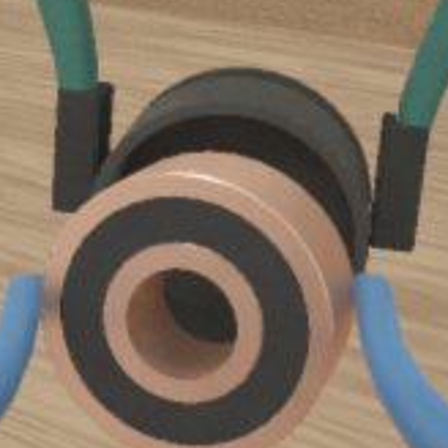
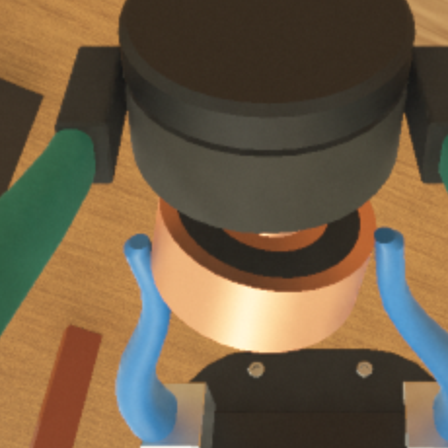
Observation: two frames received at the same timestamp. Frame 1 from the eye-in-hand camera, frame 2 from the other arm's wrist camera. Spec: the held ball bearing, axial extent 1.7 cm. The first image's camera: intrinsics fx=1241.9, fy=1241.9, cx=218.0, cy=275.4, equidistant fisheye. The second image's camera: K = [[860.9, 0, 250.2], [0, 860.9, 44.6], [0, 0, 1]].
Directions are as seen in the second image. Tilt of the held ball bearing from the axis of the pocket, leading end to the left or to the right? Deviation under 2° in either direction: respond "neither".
right
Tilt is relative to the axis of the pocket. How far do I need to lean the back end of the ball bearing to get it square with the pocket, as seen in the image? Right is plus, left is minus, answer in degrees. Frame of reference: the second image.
9.1°
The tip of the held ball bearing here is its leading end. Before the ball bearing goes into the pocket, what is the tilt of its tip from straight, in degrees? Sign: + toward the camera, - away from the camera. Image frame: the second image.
-5.8°
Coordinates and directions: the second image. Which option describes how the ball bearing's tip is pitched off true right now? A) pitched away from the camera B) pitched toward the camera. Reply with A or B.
A
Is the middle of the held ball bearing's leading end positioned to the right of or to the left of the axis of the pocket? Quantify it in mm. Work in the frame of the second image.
1.0 mm right
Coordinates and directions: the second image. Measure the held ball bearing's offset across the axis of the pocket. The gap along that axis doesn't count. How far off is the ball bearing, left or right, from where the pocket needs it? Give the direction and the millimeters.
1.0 mm right
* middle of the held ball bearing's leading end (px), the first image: [214, 292]
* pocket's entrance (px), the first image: [225, 240]
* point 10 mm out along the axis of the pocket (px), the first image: [217, 261]
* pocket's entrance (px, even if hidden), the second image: [264, 130]
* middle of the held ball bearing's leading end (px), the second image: [268, 206]
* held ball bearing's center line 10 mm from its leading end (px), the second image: [260, 241]
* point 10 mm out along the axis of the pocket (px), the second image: [264, 168]
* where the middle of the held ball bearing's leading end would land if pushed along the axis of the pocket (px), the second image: [270, 128]
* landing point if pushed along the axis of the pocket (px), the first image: [231, 244]
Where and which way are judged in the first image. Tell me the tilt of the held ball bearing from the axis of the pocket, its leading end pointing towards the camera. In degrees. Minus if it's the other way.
-3.3
